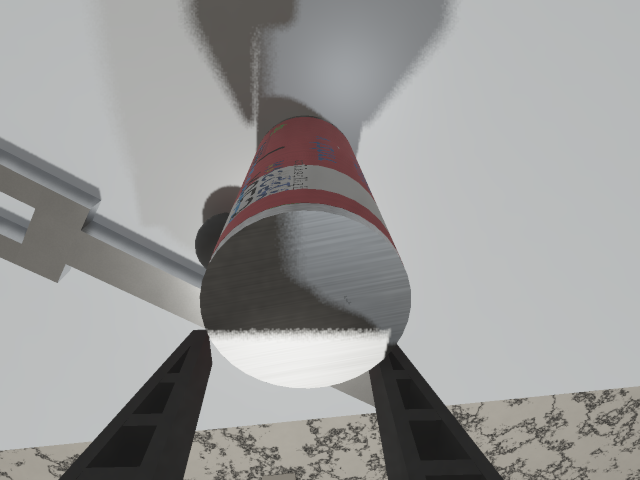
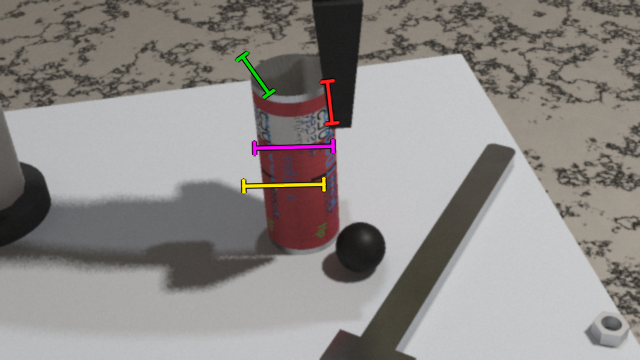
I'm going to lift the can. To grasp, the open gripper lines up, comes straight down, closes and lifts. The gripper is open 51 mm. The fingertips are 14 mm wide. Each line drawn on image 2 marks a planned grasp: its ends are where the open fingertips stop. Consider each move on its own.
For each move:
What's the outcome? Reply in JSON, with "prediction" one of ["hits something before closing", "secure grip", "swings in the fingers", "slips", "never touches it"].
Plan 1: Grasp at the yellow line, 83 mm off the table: {"prediction": "never touches it"}
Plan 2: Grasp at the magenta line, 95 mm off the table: {"prediction": "slips"}
